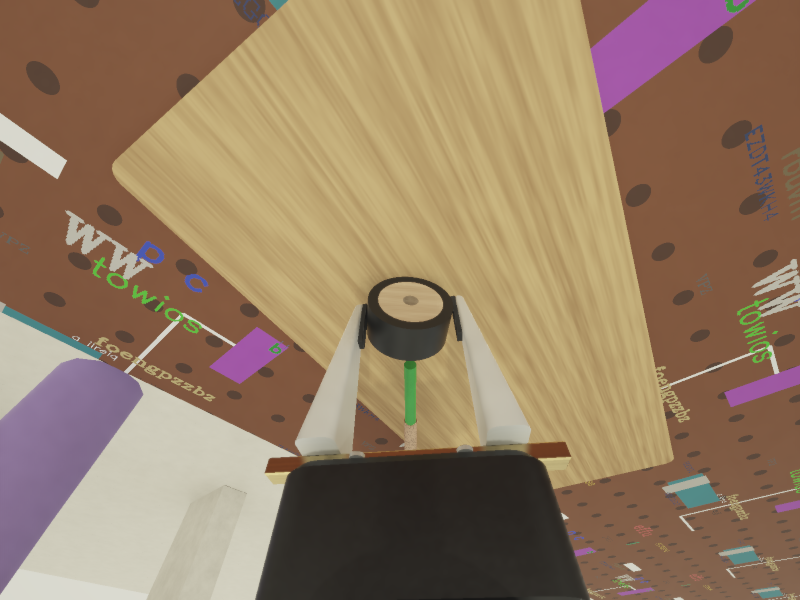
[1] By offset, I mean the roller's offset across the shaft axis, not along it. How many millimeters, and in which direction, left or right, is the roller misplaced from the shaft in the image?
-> 1.8 mm, left

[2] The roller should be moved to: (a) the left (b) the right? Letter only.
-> b

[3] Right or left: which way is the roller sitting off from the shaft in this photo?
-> left

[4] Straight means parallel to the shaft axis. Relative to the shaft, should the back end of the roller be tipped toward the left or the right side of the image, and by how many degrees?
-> Toward the left side, 6 degrees

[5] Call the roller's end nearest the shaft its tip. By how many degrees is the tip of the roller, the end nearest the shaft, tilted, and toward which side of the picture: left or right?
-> 6° to the left
